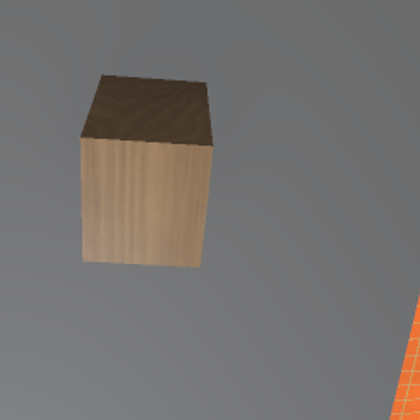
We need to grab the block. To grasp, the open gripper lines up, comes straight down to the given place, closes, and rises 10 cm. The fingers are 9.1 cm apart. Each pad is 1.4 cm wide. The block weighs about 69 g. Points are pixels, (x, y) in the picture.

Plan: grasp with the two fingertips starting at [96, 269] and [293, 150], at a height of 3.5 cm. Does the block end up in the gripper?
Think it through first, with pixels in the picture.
Way in: clear.
The fingers overlap it by 2.3 cm from their tips.
They meet a corner or a slope.
That's too steep for friction to hold.
Answer: No.
